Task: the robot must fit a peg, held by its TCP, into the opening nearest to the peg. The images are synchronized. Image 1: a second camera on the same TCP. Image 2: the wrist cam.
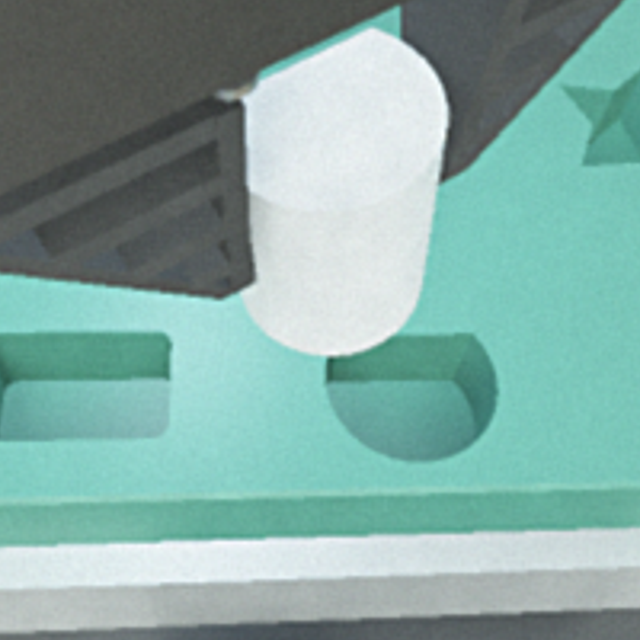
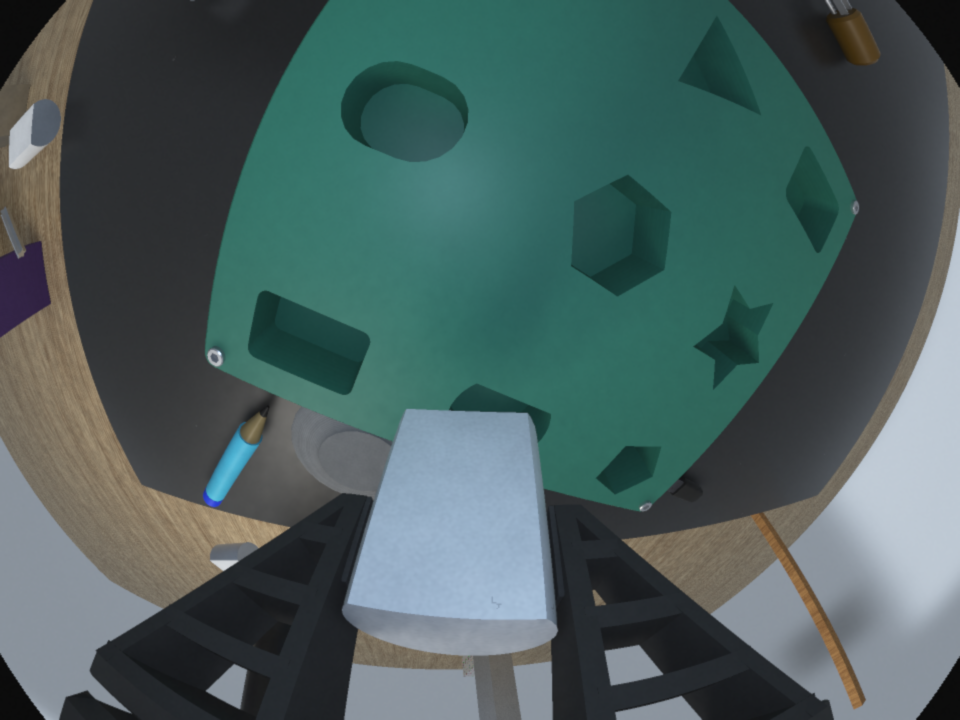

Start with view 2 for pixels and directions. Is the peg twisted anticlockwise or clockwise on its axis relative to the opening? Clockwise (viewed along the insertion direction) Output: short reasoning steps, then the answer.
Across its leading end, its midline runs from (399, 439) to (535, 444)
Matched to the opening, that would run from (403, 414) to (524, 466)
So it's rolled about 28° anticlockwise
Final answer: anticlockwise
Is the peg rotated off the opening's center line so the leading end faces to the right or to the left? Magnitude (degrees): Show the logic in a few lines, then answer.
Leading end at (466, 442)
30 mm back along its center line: (454, 570)
If it were straight, that would be at (479, 568)
The difference has a component of 25.0 px to the left
At about 6.42 px/mm, that's 25.0 / 6.42 = 3.9 mm
Its tail end leans asin(3.9 / 30) = 7° that way, so its leading end points to the right
Final answer: right, 7 degrees
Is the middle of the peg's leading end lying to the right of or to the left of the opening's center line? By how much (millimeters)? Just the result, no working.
left, 8.8 mm
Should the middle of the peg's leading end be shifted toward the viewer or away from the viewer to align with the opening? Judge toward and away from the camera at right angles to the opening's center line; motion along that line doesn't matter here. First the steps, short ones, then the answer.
View 2: leading end at (466, 442), opening at (499, 423)
View 1: leading end at (330, 270), opening at (411, 379)
Let g be the gap along the axis, d the offset away from view 2's camera, and s the offset to the right in view 2
s ≈ -8.8 mm
In view 2 it looks 2.6 mm out along the axis: 0.64 g + 0.77 d + 0.05 s = 2.6
In view 1 it looks 11.9 mm out along the axis: 0.48 g - 0.43 d + 0.76 s = 11.9
Solving: g = 24.2 mm, d = -16.2 mm
Final answer: away
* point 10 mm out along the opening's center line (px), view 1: (421, 352)
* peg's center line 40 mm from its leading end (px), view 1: (326, 115)
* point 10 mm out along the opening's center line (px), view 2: (504, 445)
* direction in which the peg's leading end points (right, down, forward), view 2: [0.04, -0.52, 0.85]
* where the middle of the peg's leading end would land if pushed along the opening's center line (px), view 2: (461, 383)
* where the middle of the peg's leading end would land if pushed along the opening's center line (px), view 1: (318, 342)
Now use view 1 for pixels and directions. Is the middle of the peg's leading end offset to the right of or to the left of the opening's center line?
left
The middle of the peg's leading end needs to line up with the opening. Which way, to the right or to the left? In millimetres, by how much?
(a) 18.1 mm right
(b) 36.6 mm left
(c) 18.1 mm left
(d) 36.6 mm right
a
